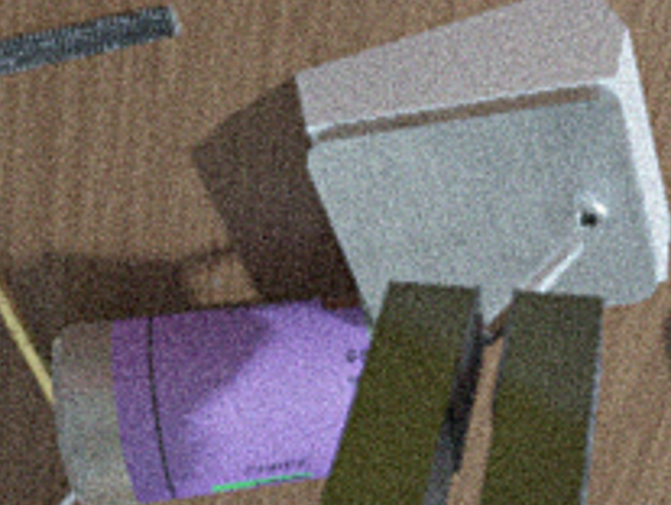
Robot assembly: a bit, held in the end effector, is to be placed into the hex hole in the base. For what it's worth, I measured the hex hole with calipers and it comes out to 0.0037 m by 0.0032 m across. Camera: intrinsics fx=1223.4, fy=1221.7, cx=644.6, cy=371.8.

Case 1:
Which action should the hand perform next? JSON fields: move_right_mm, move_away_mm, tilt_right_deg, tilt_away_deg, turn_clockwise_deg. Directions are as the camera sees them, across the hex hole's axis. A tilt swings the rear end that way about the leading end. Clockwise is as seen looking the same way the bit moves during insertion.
{"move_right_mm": 1.3, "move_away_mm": 2.8, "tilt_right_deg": 15, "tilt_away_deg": 10, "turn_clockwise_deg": -15}
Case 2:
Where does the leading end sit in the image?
(575, 243)
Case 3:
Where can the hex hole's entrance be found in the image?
(587, 220)
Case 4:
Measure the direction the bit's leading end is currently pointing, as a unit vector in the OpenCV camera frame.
[0.29, -0.44, 0.85]
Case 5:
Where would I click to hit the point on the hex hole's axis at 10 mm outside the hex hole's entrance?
(581, 253)
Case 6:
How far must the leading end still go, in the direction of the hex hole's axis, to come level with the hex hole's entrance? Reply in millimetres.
11 mm
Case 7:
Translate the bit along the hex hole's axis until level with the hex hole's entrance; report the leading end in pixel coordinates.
(582, 205)
